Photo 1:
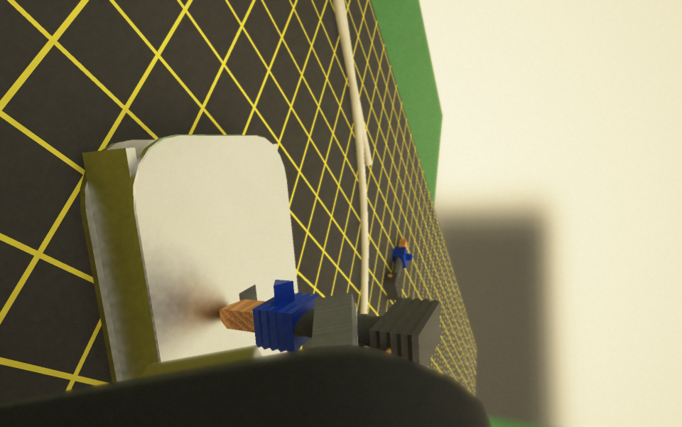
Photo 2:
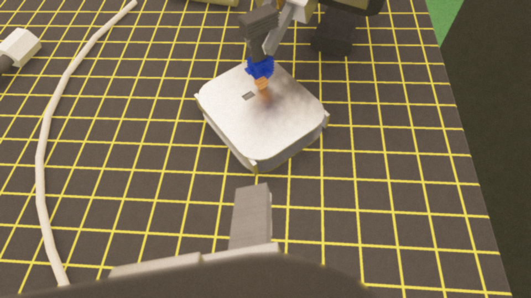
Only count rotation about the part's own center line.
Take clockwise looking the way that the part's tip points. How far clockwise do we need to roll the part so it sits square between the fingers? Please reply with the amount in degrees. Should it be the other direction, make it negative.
-27

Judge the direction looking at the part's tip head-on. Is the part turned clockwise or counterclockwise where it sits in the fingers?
counterclockwise

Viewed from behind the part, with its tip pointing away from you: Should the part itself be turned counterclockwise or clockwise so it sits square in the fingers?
counterclockwise
